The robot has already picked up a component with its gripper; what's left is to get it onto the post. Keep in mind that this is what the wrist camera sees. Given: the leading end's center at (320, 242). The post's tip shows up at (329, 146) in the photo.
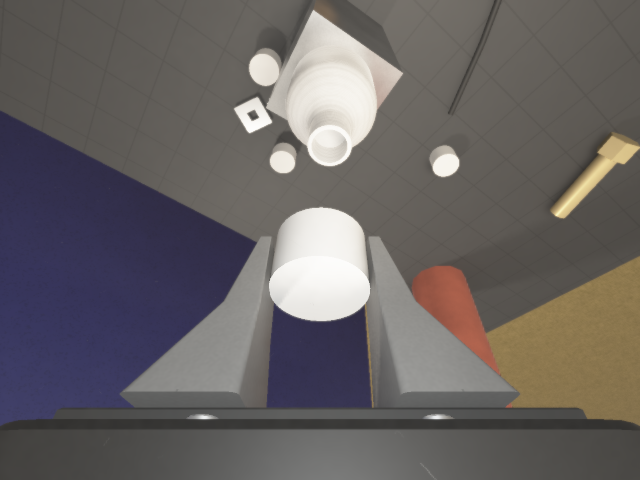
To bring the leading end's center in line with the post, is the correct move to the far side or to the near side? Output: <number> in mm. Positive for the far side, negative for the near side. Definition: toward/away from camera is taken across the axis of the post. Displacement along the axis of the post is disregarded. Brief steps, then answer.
Leading end at (320, 242), post at (329, 146)
Gap along the axis ≈ 66.3 mm
Pushed straight on, it lands at (326, 140)
Its miss has a component of 6.2 px to the near side
Scale that way ≈ 2.09 px/mm
Offset = 6.2 / 2.09 = 3.0 mm
Answer: +3.0
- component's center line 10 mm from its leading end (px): (320, 266)
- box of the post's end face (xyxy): [307, 125, 351, 166]
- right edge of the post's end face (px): (351, 147)
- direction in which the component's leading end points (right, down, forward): [0.02, -0.68, 0.74]
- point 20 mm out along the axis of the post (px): (328, 170)
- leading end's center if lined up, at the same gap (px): (325, 249)
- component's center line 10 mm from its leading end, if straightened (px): (319, 266)
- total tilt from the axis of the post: 1°
